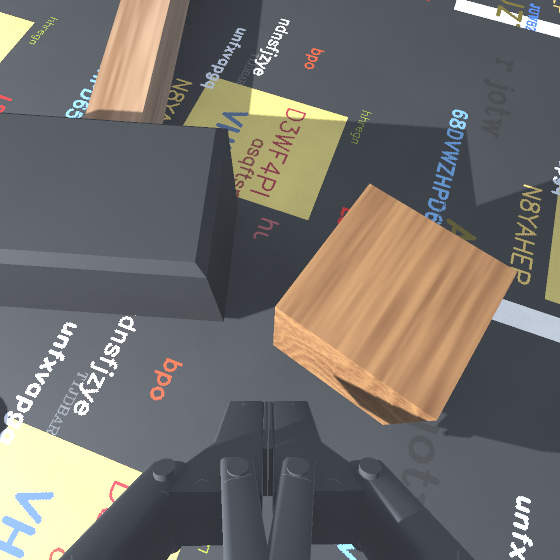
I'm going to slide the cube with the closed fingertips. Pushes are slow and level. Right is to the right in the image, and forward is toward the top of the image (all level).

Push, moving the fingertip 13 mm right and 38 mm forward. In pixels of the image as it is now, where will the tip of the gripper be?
(311, 293)

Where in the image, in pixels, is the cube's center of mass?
(376, 313)

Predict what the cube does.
It slides, and turns clockwise by about 20° (seen from above).
